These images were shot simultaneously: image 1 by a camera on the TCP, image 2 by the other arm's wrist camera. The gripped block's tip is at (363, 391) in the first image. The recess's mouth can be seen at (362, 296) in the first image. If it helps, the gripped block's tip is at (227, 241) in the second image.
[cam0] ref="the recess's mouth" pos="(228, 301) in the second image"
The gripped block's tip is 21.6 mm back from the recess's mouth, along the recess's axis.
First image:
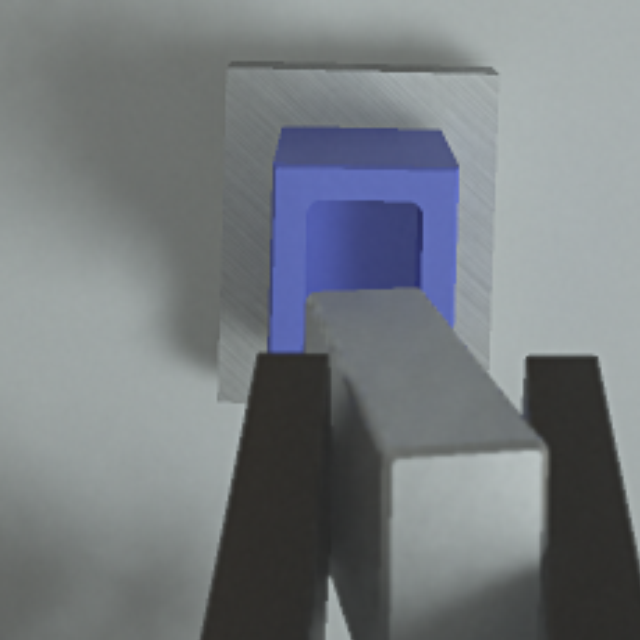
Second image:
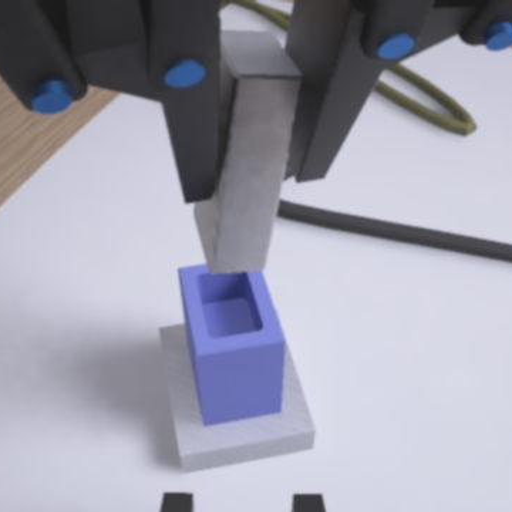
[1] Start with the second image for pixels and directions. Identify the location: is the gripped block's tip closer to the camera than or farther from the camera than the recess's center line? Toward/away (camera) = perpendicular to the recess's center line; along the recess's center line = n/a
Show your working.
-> The second image: tip at (227, 241), recess at (228, 301)
The first image: tip at (363, 391), recess at (362, 296)
Let g be the gap along the axis, d the offset away from the second image's camera, and s the offset to the right in the second image
s ≈ 0.4 mm
In the second image it looks 12.2 mm out along the axis: 0.68 g + 0.73 d = 12.2
In the first image it looks 8.8 mm out along the axis: 0.25 g - 0.94 d + 0.25 s = 8.8
Solving: g = 21.7 mm, d = -3.5 mm
Answer: Closer

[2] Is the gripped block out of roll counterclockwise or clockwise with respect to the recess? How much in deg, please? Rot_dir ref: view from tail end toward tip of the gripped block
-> 1° counterclockwise

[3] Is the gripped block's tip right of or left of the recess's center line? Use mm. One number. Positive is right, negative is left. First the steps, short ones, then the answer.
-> Tip at (227, 241), recess at (228, 301)
Gap along the axis ≈ 21.6 mm
Pushed straight in, it lands at (230, 312)
Its miss has a component of 1.6 px right
Scale that way ≈ 4.33 px/mm
Offset = 1.6 / 4.33 = 0.4 mm
Answer: 0.4

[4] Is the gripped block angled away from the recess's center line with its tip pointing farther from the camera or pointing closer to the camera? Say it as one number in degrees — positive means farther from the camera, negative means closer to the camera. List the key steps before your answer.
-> Tip at (227, 241)
30 mm back along its center line: (246, 112)
If it were straight, that would be at (222, 113)
The difference has a component of 1.7 px farther from the camera
At about 2.8 px/mm, that's 1.7 / 2.8 = 0.6 mm
Its tail end leans asin(0.6 / 30) = 1° that way, so its tip points closer to the camera
Answer: -1

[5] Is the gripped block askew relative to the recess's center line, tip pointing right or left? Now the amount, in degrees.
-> 8° left

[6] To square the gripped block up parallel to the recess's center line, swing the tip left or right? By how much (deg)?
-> 8° right

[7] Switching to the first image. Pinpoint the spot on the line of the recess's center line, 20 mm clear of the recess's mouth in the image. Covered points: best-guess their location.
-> (366, 349)

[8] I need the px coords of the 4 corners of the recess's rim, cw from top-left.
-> (306, 199), (423, 201), (417, 391), (301, 390)

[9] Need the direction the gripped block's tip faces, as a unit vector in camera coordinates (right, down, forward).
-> [-0.21, -0.05, 0.98]

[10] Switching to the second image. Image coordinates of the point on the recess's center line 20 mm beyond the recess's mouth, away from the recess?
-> (225, 236)

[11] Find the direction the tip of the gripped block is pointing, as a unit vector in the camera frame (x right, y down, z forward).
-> [-0.13, 0.65, 0.75]

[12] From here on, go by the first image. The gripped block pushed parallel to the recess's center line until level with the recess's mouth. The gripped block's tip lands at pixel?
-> (359, 328)

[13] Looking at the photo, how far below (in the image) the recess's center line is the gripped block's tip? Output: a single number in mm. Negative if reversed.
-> 3.5

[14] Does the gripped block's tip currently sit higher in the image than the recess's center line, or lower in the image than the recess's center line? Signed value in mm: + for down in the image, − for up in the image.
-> 3.5

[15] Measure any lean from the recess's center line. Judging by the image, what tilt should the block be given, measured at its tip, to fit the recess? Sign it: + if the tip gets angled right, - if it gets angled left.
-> 8°

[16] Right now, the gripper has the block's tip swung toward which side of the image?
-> Left
